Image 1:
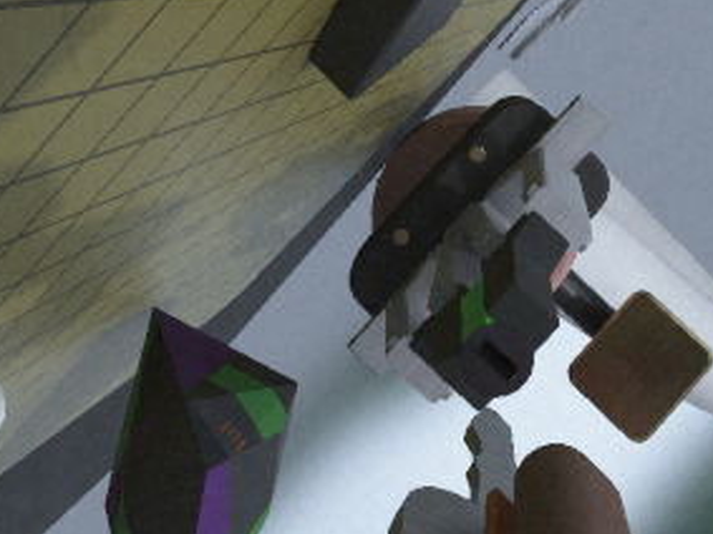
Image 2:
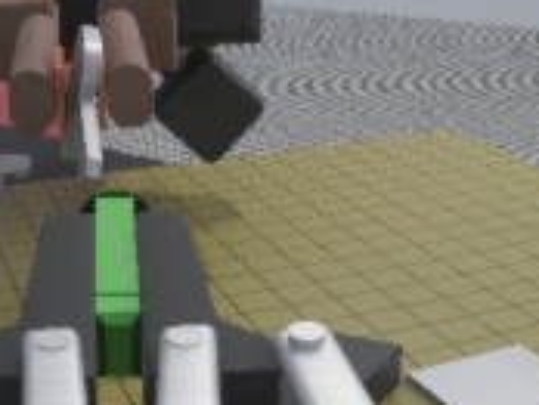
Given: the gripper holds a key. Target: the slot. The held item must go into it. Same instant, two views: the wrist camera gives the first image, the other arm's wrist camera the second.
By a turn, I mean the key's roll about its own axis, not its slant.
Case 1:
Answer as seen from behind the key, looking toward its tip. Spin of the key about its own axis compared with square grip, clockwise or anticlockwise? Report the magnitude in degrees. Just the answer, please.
anticlockwise, 14 degrees

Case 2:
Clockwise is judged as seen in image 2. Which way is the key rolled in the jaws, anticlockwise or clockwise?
clockwise

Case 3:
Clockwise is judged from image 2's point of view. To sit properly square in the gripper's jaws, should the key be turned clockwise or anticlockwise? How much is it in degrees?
anticlockwise, 14 degrees
